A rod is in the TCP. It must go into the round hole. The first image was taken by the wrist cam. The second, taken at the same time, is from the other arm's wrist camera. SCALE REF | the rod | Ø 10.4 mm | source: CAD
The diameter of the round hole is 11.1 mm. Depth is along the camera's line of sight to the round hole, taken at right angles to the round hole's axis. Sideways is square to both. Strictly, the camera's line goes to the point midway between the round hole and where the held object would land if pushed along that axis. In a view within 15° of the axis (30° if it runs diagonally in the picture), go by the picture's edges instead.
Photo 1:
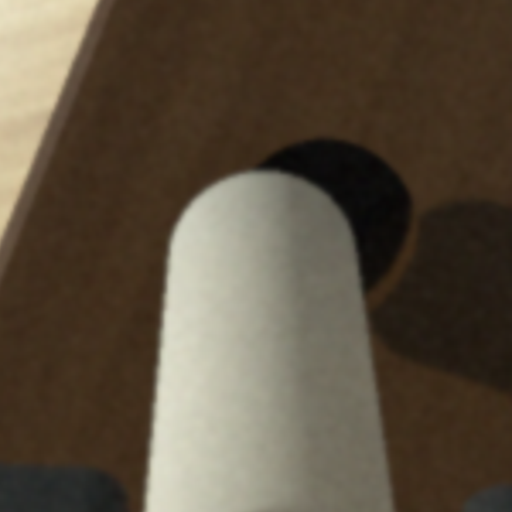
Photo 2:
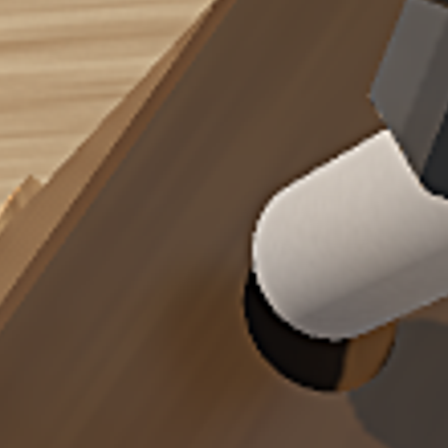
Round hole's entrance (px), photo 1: [322, 232]
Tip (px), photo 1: [262, 261]
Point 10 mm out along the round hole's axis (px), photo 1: [322, 264]
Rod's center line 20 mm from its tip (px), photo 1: [265, 390]
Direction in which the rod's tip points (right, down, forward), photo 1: [0.08, -0.40, 0.91]
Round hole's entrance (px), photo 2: [320, 312]
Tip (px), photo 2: [328, 258]
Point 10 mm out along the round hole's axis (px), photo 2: [392, 257]
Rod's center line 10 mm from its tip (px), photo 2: [406, 218]
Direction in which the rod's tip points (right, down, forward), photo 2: [-0.27, 0.10, 0.96]
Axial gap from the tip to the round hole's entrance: 0.0079 m
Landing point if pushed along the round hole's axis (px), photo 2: [274, 301]
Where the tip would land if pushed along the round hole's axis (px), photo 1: [265, 236]
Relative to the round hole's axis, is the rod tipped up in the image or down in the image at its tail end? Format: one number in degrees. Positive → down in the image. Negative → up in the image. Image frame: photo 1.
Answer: 7
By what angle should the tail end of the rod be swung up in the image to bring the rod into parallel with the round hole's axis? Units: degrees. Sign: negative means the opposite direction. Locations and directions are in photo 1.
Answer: 7
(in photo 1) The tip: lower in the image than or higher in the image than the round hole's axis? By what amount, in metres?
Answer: 0.0003 m lower
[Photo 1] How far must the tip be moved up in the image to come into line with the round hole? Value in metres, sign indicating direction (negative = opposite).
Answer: 0.0003
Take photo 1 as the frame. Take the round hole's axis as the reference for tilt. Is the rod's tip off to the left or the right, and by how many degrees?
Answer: The left, 2°
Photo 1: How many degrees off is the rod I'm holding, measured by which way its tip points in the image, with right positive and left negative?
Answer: -2°
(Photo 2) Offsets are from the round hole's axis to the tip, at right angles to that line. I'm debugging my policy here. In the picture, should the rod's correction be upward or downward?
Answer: Downward
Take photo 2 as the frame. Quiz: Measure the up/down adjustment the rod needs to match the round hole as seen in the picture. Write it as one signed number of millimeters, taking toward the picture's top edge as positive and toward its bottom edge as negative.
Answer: -2.4 mm
